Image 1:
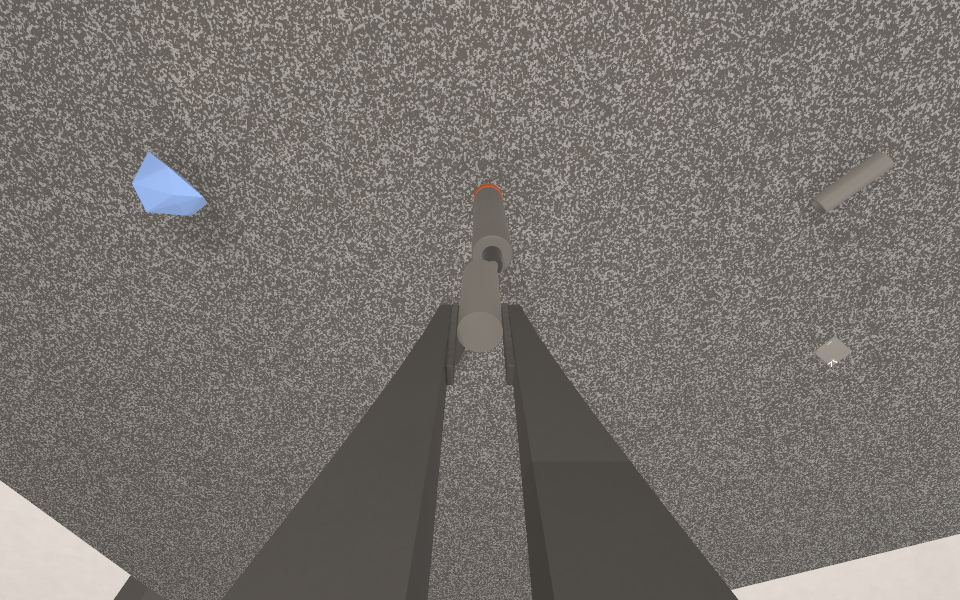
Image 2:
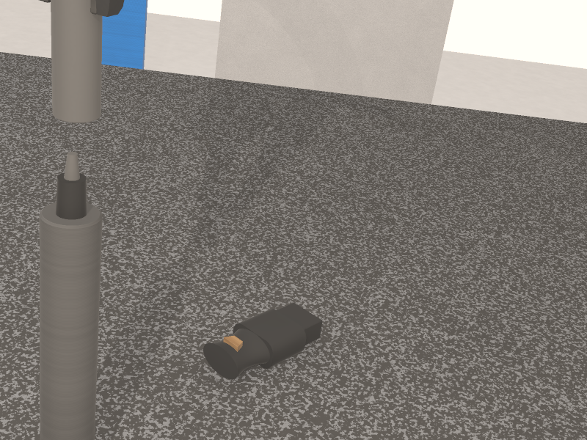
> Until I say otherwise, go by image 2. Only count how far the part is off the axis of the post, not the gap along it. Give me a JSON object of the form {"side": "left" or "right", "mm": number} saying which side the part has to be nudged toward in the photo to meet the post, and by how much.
{"side": "left", "mm": 0.9}
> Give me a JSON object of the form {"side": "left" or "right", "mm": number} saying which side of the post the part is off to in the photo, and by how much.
{"side": "right", "mm": 0.9}
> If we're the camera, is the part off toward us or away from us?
toward us
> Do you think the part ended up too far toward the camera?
Yes
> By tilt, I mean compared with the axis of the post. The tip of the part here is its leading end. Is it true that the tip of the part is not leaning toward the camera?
Yes
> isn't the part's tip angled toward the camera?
no
